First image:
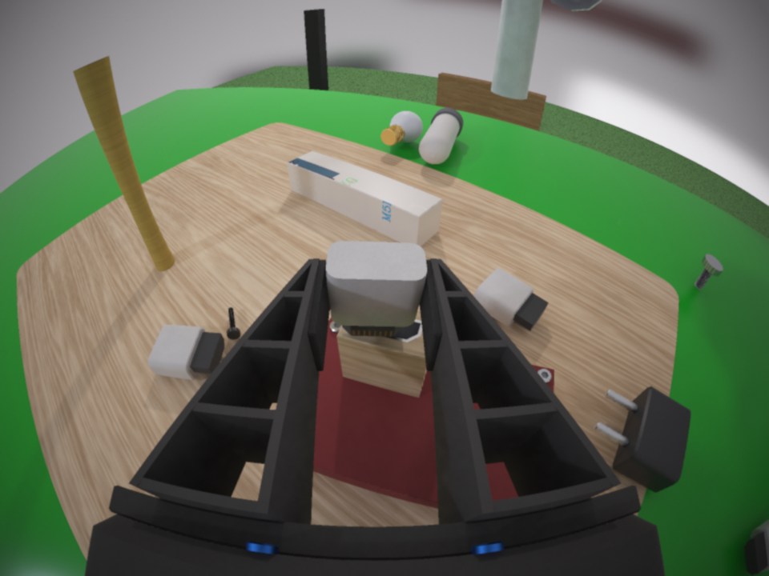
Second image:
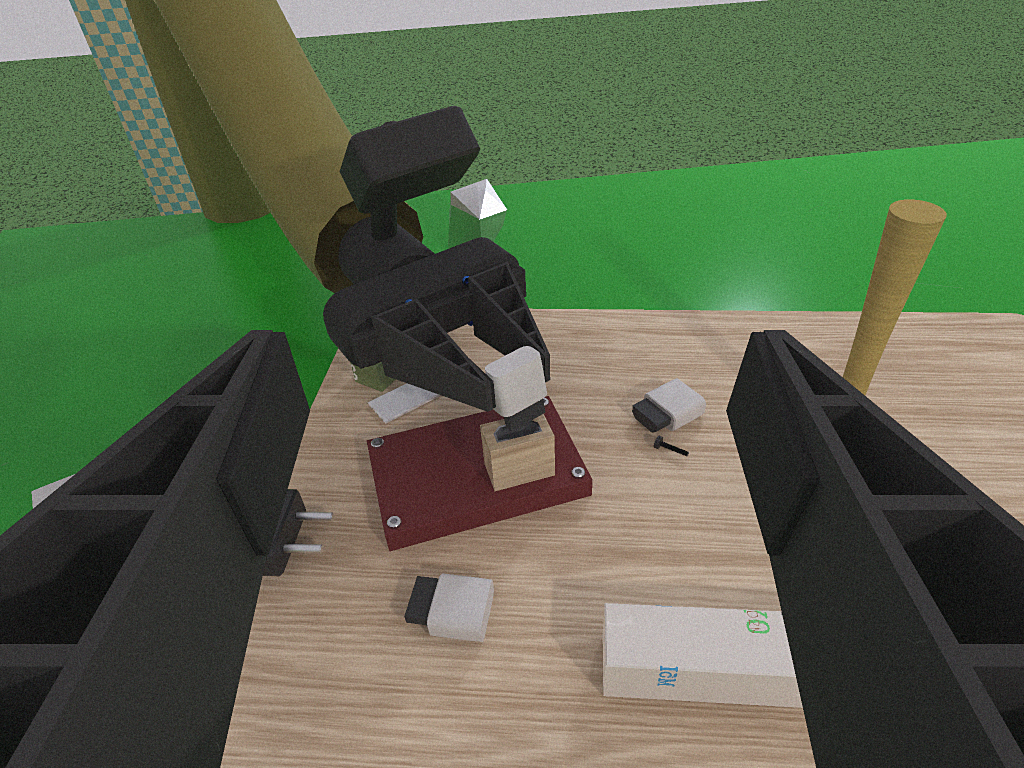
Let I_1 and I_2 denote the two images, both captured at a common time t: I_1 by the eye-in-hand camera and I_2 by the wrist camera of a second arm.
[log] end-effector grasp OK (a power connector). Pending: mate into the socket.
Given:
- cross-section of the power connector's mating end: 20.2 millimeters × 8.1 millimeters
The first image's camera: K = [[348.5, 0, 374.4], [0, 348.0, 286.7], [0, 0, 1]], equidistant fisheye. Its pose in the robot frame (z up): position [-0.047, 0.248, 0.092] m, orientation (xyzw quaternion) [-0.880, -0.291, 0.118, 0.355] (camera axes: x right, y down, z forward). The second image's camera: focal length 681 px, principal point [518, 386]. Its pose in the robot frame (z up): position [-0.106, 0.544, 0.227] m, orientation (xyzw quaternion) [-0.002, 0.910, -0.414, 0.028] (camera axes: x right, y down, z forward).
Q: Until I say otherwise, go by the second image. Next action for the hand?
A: Swing the power connector's upper end 6.2° right and 5.2° to the near side, pivoting on its tip. Turn it 18.0° clockwise, as seen from its upper end. Move the power connector 0.0039 m left and 0.0050 m to the near side. Then guide it straight in.
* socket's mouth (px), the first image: [389, 325]
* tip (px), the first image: [372, 326]
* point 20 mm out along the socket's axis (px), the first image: [391, 284]
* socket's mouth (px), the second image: [516, 429]
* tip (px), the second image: [524, 418]
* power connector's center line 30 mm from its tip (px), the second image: [513, 368]
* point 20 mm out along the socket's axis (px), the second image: [514, 399]
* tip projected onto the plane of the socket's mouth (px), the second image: [524, 422]
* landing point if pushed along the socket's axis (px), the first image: [372, 330]
